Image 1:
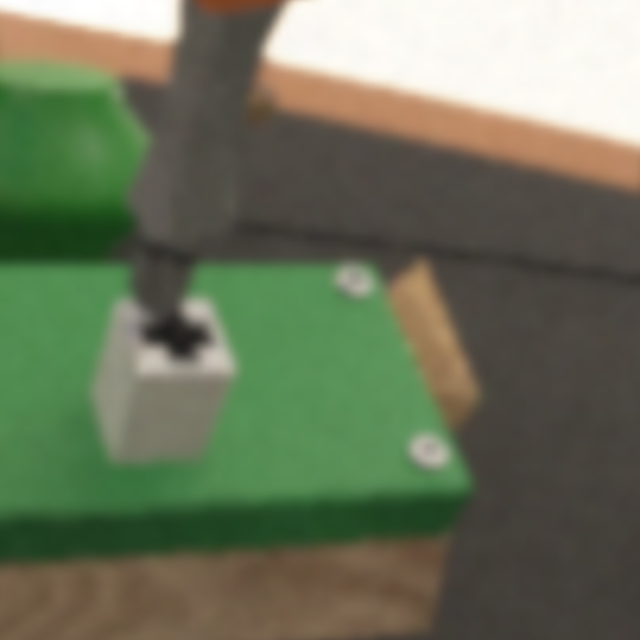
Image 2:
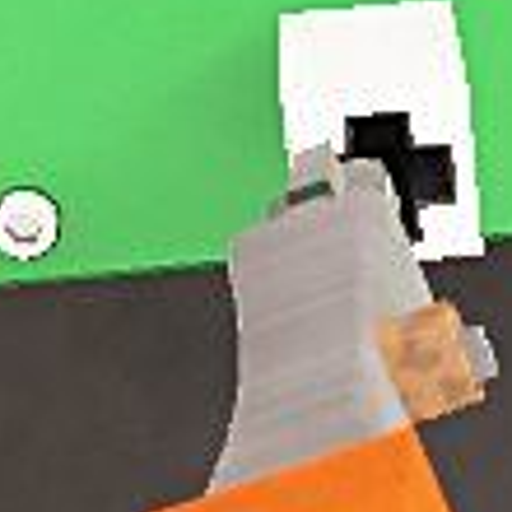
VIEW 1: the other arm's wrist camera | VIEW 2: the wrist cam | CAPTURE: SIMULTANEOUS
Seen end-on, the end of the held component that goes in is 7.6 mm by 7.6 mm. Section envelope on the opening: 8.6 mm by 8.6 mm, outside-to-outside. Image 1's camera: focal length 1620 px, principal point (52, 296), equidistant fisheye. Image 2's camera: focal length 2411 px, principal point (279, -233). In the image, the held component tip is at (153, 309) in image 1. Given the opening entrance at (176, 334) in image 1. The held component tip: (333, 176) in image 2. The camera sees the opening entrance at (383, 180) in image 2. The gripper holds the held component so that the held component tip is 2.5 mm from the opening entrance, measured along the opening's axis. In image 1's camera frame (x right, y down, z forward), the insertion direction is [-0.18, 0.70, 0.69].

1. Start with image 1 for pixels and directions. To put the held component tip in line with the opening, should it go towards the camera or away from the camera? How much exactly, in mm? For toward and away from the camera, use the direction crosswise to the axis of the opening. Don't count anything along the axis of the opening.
Towards, 0.2 mm
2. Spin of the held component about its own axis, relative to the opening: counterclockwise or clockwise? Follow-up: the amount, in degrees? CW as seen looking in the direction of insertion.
Counterclockwise, 16°
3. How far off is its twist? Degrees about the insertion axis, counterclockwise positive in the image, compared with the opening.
+16
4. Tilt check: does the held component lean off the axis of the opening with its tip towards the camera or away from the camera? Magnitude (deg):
Towards, 1°
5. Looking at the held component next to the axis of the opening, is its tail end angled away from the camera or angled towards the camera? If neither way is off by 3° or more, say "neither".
neither
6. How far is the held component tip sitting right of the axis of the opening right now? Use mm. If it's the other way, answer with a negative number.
-3.5
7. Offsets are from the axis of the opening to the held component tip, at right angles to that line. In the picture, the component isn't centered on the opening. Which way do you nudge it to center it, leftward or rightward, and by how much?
Rightward, 3.5 mm
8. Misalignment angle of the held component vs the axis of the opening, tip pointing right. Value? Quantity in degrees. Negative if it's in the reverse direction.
3
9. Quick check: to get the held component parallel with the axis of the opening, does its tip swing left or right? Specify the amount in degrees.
Left, 3°
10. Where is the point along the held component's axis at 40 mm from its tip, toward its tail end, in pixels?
(223, 30)
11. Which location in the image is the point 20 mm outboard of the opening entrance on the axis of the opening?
(217, 210)
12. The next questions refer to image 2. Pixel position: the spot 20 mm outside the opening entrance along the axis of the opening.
(398, 325)
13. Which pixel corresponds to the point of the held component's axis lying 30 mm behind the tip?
(325, 401)
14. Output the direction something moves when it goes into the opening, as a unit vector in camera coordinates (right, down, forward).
[0.00, -0.24, 0.97]
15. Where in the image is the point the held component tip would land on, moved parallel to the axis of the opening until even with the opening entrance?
(333, 160)
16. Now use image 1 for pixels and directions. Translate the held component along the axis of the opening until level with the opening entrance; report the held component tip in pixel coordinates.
(148, 324)
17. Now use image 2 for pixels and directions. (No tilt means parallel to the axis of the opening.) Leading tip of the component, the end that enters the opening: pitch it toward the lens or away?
Toward the lens
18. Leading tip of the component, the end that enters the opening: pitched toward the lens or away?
Away
